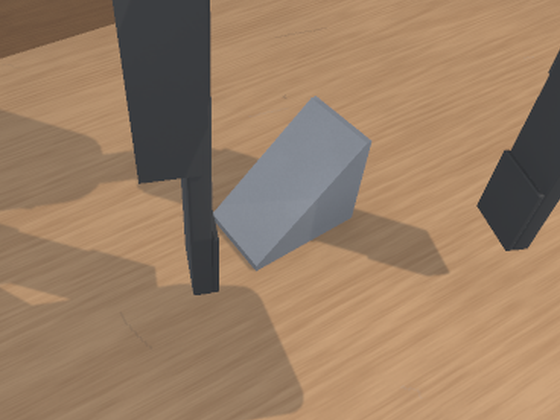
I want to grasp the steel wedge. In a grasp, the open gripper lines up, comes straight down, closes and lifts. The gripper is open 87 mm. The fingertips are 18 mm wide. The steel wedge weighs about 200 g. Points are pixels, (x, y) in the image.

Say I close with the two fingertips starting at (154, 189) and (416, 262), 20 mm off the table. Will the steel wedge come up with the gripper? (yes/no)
no
